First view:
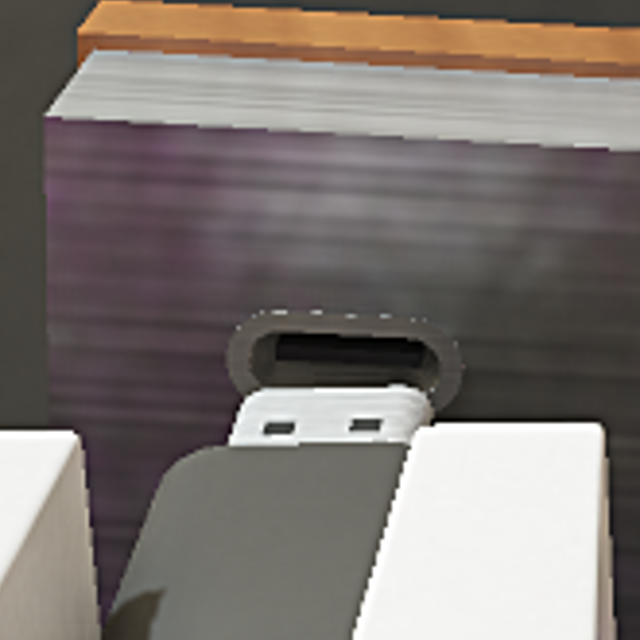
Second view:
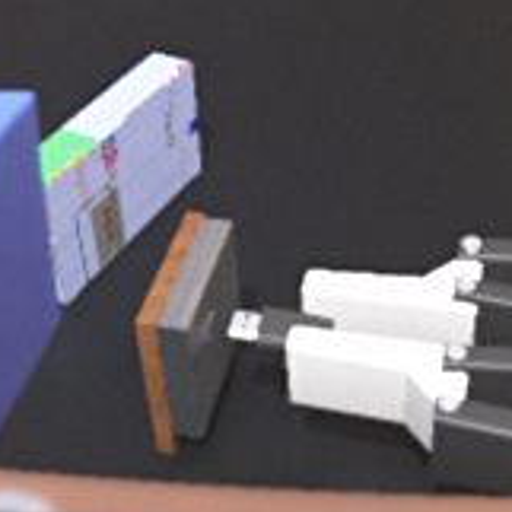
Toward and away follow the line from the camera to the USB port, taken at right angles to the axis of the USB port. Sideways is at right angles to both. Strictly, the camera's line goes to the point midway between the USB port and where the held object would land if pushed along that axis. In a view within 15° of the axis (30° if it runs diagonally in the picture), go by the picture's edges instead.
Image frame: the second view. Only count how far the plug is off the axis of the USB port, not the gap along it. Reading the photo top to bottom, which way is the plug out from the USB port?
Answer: Toward the top
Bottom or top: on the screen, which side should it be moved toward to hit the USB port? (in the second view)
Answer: bottom
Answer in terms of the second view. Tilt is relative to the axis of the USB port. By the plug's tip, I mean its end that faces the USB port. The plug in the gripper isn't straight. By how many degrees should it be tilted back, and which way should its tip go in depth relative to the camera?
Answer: 3°, tip away from the camera
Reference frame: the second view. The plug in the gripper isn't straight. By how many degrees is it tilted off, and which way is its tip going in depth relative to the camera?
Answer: 3°, tip toward the camera
